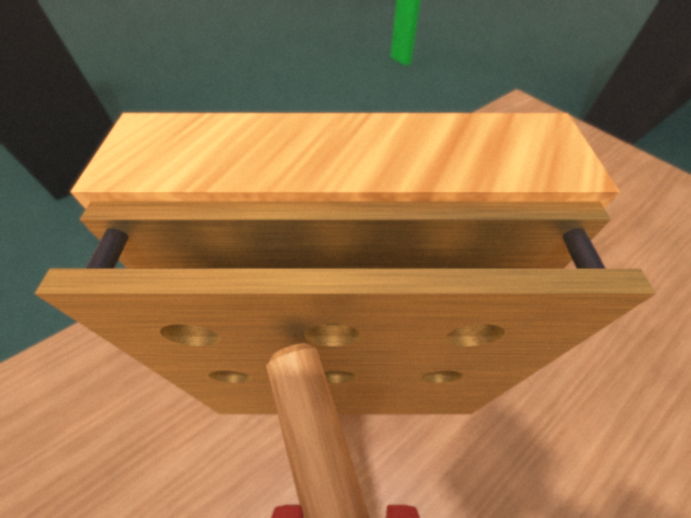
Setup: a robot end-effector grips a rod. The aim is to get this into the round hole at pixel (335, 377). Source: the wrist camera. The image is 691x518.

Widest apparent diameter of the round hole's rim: 42 px
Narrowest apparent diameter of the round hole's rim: 12 px
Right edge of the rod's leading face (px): [307, 344]

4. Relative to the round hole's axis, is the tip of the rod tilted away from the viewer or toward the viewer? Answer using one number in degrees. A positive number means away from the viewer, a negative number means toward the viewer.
-9

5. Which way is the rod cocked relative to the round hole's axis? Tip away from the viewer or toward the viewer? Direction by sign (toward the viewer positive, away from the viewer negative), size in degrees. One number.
9
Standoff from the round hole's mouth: 2.7 mm
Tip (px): [290, 350]
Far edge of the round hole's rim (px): [334, 382]
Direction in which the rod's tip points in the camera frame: [-0.33, -0.86, 0.40]

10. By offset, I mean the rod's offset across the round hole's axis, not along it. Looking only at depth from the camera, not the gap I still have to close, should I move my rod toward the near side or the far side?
Toward the far side.

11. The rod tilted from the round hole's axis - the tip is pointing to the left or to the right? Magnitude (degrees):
20° left

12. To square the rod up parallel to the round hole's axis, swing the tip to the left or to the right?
Right
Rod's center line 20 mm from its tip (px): [313, 436]
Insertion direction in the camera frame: [0.00, -0.82, 0.58]
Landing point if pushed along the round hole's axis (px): [291, 339]
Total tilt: 22°
